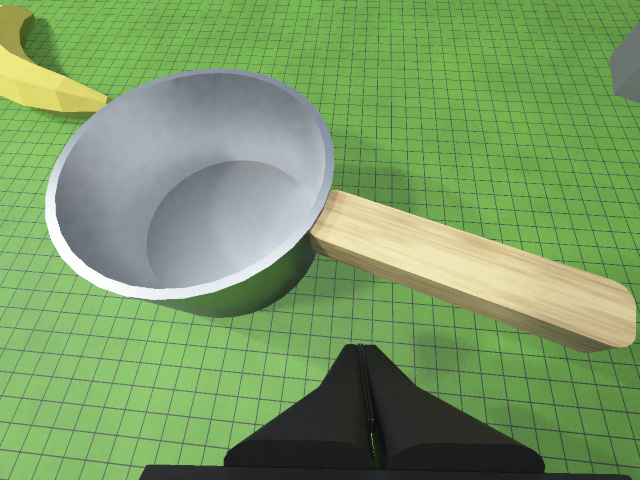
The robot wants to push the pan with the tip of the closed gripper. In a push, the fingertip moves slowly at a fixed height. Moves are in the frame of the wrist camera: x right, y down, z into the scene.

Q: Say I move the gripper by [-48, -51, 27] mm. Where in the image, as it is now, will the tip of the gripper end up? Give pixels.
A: [236, 203]

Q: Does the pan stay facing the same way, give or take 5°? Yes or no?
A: Yes

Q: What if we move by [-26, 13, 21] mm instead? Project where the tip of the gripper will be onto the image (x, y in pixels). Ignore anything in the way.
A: [289, 363]

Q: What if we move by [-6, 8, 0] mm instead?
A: [342, 374]

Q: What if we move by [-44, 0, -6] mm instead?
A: [221, 355]

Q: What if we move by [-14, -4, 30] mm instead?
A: [317, 315]
